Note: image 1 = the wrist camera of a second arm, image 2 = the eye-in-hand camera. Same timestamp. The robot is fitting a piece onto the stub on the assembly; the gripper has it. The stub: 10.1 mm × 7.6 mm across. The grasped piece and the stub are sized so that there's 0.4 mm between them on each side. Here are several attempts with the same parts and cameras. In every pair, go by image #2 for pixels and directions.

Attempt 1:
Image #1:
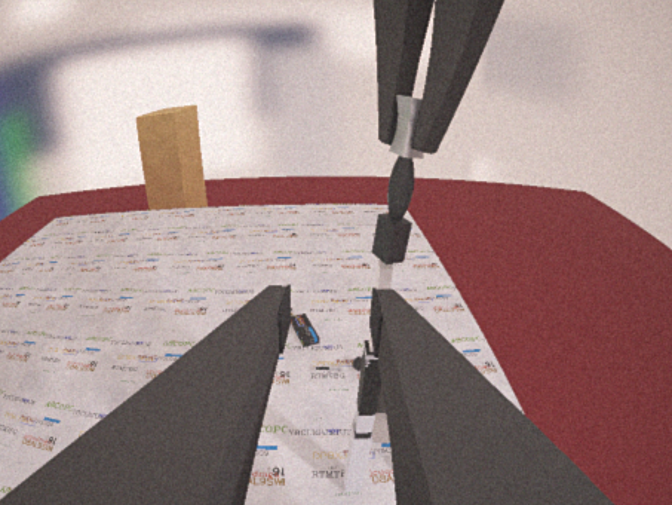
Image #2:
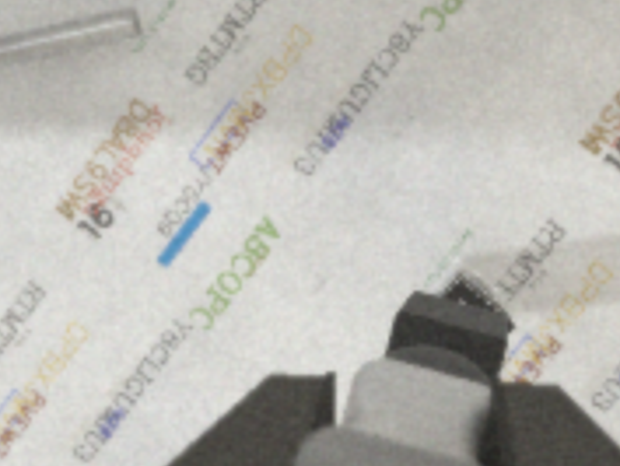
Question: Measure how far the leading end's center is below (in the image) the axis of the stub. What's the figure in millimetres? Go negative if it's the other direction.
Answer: -3
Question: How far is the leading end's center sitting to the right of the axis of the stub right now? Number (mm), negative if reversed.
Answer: -4
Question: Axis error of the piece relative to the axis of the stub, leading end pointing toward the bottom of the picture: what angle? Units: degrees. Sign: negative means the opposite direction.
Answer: -4
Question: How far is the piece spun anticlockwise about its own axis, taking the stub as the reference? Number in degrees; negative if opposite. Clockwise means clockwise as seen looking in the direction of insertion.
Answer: 24
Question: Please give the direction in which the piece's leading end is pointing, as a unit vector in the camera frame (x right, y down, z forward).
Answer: [0.15, -0.15, 0.98]
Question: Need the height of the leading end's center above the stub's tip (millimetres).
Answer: 7

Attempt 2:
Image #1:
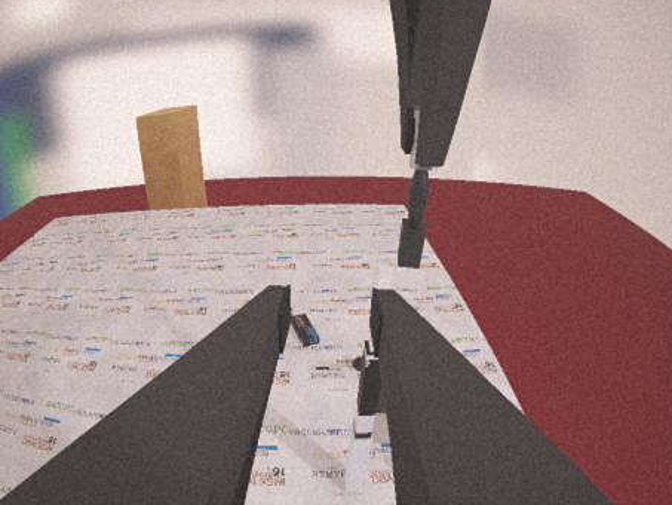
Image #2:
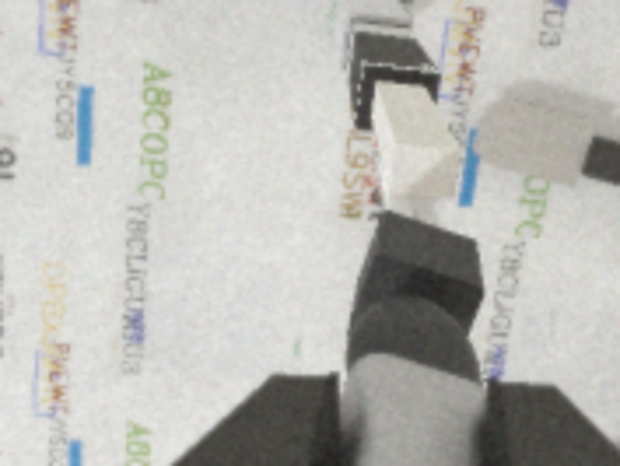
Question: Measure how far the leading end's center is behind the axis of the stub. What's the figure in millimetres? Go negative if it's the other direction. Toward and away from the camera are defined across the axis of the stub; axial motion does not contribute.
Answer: 13
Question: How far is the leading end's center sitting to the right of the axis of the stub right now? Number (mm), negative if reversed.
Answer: -5
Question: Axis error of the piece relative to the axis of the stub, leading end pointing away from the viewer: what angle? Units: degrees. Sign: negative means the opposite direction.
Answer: 2
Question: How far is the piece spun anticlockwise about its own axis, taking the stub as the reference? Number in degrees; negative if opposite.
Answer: -11
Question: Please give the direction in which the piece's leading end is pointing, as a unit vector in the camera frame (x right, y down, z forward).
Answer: [0.07, -0.34, 0.94]
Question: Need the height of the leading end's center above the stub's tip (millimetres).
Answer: 2

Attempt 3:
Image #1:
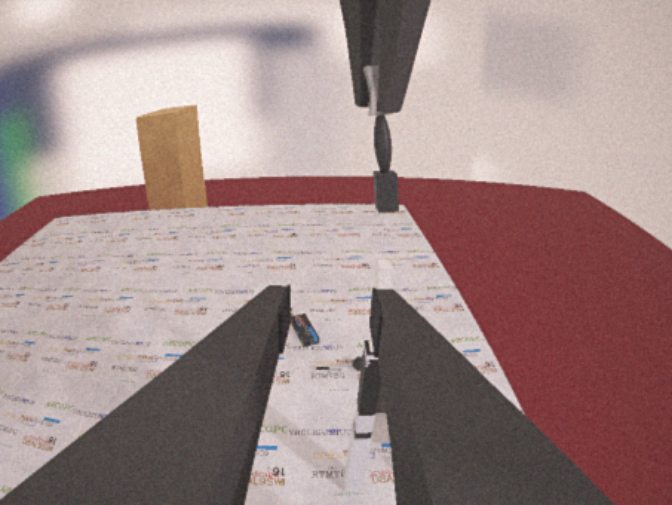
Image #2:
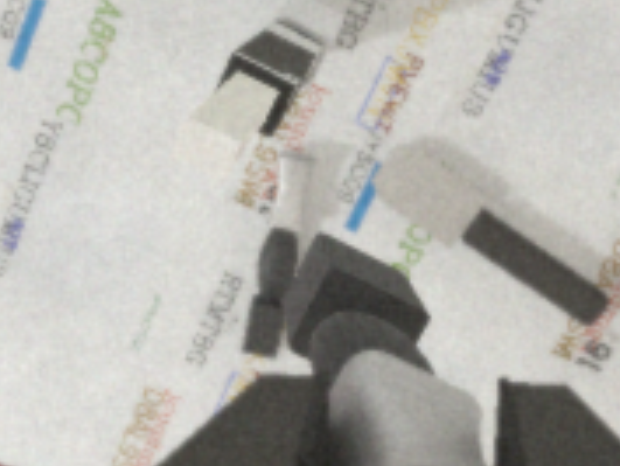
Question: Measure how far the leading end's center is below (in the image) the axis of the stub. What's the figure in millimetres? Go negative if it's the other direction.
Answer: 17
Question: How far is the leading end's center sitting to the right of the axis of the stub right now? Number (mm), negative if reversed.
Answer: 25
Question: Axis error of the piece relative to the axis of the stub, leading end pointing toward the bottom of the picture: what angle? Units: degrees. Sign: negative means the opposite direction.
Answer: 3
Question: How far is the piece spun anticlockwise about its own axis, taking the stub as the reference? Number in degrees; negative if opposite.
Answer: -1
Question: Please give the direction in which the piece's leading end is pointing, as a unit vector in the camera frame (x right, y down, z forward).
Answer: [-0.09, -0.28, 0.96]
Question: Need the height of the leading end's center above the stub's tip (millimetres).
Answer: 23

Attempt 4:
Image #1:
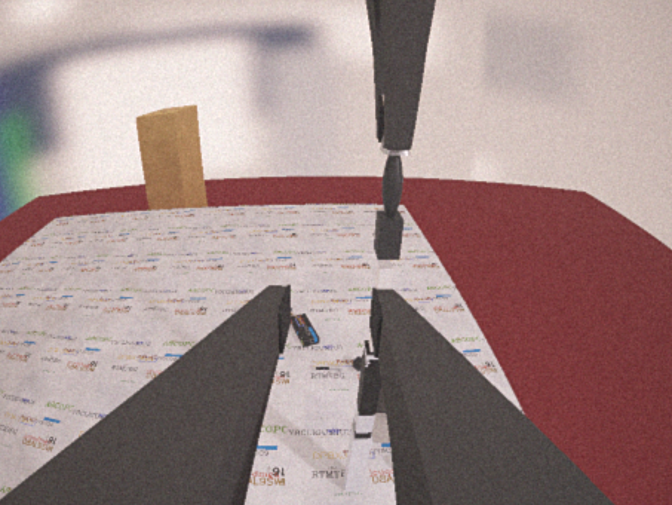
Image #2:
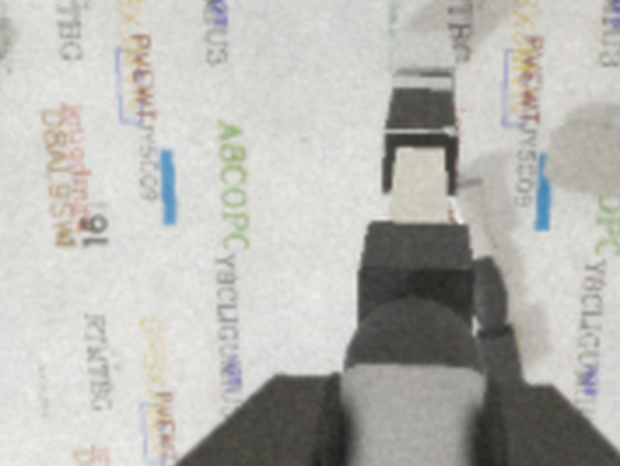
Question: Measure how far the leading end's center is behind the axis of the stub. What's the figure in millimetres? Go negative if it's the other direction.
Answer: 0
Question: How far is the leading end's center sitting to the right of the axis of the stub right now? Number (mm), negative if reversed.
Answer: 0
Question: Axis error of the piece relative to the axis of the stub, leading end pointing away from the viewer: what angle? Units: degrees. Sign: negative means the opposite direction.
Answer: 0
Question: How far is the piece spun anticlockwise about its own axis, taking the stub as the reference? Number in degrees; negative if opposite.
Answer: 0
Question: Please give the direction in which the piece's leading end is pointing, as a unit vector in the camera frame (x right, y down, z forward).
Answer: [0.07, -0.34, 0.94]
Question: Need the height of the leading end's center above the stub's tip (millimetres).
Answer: 7

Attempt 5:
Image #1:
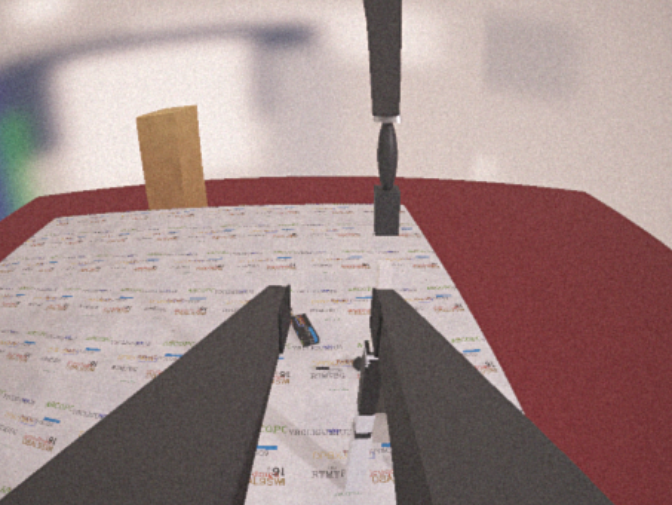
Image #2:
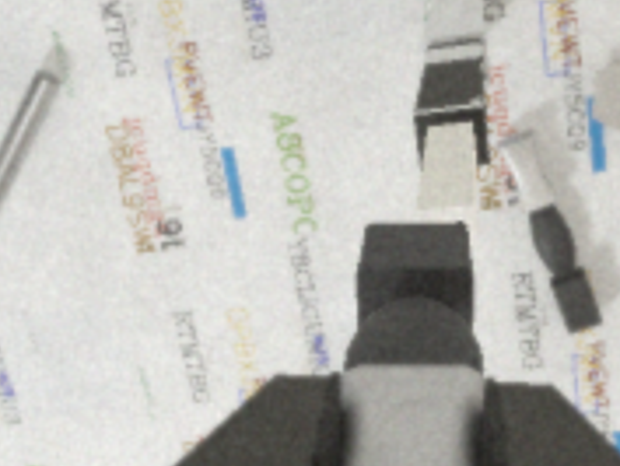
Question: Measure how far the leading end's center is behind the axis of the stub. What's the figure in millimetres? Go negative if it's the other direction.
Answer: -2
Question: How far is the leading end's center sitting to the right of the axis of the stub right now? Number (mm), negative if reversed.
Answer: -4
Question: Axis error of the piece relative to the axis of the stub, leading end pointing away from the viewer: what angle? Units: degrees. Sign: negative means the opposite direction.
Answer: 3
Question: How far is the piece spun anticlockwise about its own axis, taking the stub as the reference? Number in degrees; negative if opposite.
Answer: -6
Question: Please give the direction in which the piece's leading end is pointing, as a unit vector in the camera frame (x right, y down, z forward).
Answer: [0.07, -0.34, 0.94]
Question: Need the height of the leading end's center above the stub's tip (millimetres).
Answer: 23
